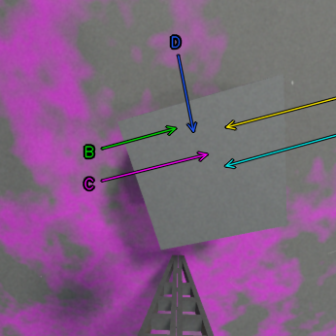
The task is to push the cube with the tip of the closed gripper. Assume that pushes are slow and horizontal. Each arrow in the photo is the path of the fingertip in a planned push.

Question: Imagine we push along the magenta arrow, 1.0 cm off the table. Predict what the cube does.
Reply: It slides along with almost no turn.
